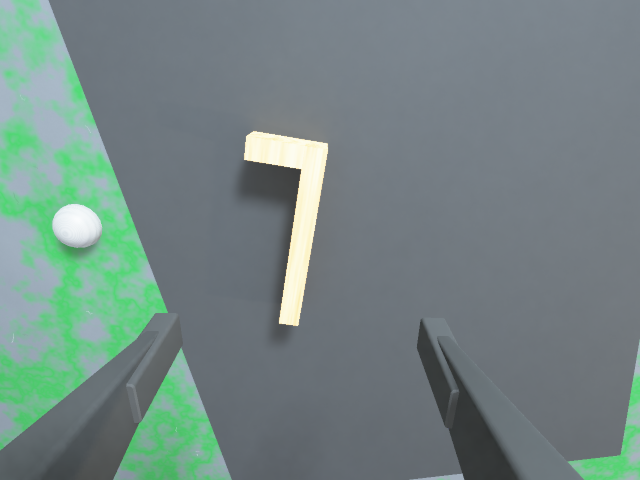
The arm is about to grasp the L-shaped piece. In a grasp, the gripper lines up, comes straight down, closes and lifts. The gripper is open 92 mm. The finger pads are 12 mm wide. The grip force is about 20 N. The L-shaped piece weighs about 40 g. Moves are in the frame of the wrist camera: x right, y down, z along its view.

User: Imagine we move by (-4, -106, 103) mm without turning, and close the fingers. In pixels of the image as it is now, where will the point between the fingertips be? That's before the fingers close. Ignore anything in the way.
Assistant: (302, 132)

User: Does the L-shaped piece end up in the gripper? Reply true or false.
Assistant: false
